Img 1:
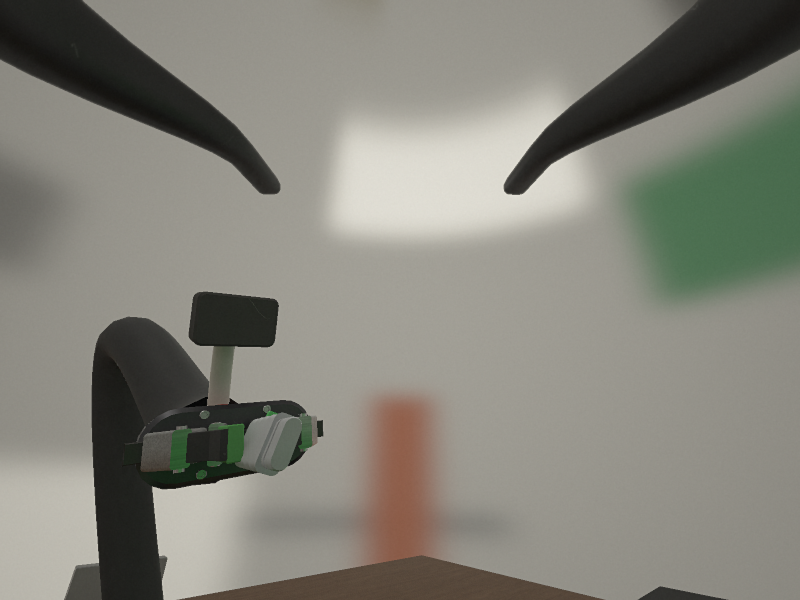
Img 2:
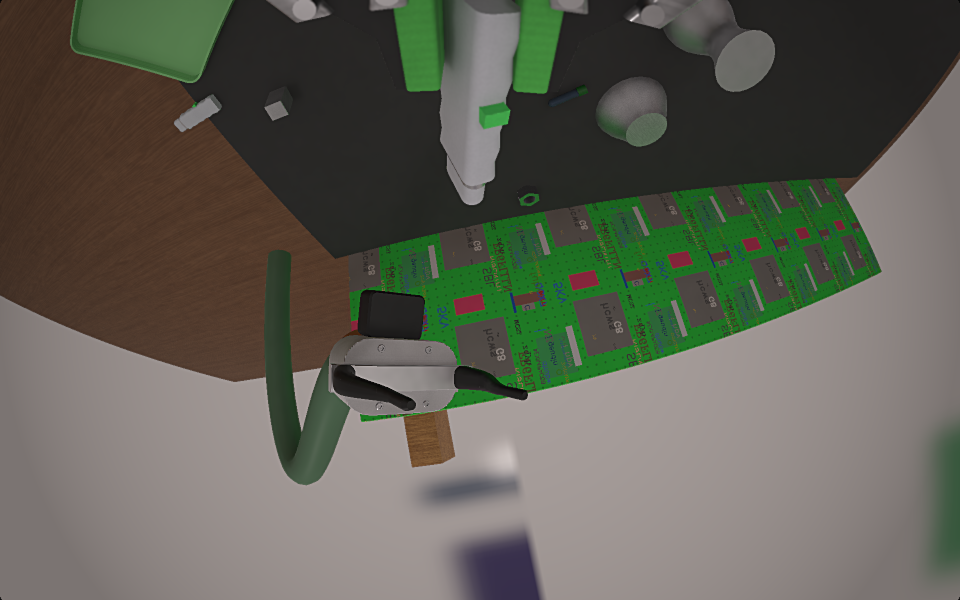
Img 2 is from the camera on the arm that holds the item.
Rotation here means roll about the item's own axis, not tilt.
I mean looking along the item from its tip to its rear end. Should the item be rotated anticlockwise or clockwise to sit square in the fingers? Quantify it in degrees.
25 deg anticlockwise

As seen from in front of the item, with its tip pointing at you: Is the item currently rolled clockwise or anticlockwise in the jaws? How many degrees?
25 deg clockwise

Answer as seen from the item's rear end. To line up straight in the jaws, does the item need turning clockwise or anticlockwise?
clockwise

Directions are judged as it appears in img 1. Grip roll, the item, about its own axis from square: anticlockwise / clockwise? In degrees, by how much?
25 deg clockwise
